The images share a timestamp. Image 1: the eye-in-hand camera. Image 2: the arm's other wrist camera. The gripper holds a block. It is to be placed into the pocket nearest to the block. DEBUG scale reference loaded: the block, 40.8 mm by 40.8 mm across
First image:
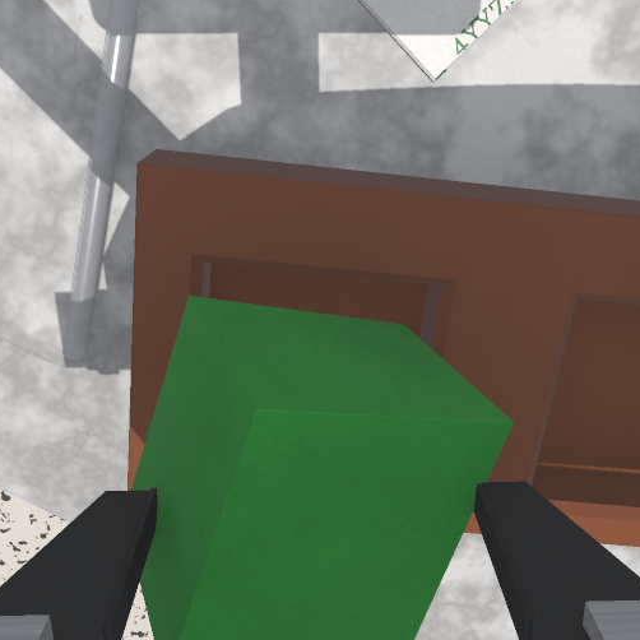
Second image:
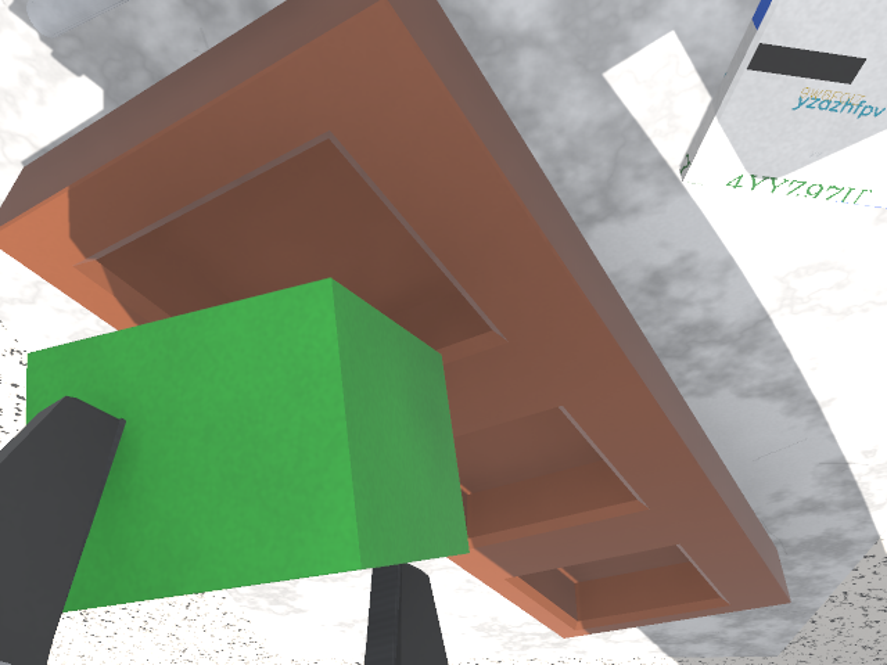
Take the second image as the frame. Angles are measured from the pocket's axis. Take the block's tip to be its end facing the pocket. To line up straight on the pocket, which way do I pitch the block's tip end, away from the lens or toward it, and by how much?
Away from the lens, 20°

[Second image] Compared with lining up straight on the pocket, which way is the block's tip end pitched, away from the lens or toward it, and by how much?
Toward the lens, 20°

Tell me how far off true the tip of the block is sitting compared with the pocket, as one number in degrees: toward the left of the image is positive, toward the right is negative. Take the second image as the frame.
15°

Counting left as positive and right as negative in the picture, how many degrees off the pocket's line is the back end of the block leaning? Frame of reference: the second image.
-15°

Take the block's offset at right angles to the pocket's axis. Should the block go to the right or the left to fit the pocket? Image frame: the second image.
It should go to the right.

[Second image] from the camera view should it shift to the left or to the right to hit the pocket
to the right

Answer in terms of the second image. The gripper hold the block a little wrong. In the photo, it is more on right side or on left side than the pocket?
Left side

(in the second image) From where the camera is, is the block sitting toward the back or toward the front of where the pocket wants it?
front

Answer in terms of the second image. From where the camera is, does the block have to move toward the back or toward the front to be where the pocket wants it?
back

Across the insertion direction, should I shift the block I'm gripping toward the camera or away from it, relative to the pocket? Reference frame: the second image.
I should shift it away from the camera.
